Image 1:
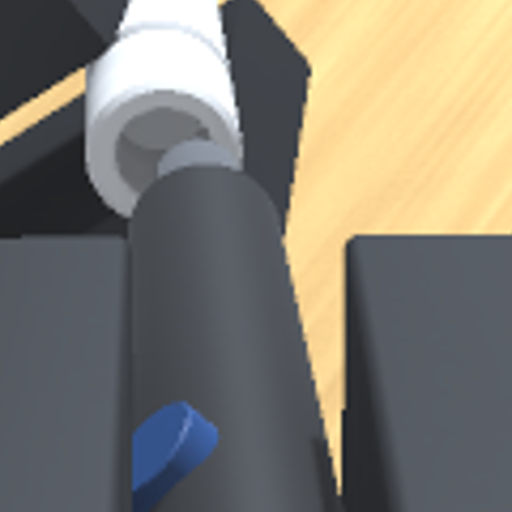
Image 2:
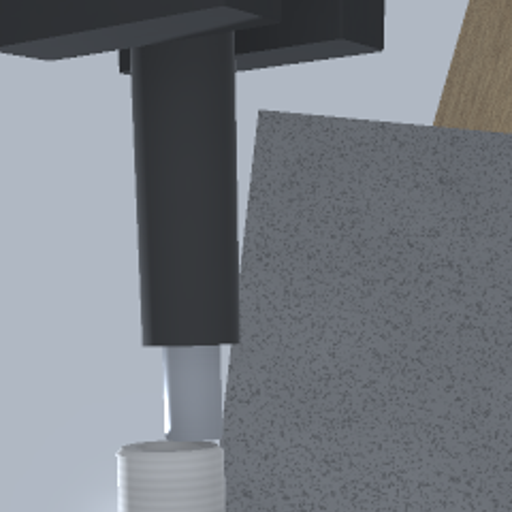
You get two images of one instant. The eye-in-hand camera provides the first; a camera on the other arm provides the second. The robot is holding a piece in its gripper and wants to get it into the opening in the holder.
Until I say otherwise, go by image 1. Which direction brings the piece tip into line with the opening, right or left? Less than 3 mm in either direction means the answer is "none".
none
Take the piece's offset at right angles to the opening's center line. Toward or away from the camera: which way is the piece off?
Away from the camera
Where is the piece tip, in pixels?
(197, 177)
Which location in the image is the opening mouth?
(164, 156)
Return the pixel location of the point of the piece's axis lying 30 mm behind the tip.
(235, 498)
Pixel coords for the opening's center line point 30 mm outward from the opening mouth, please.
(190, 468)
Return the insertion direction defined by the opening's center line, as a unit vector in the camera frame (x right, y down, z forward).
[-0.02, -0.26, 0.97]
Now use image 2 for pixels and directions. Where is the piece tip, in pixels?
(193, 438)
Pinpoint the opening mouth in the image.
(169, 445)
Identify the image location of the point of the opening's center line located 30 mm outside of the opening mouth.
(156, 19)
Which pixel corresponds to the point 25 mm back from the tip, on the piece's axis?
(183, 87)
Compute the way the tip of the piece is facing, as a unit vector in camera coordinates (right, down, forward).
[0.03, 1.00, 0.08]
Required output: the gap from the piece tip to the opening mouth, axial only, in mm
0.4 mm
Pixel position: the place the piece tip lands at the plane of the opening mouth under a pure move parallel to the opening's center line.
(194, 444)
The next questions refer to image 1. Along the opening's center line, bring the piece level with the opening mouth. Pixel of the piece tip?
(196, 174)
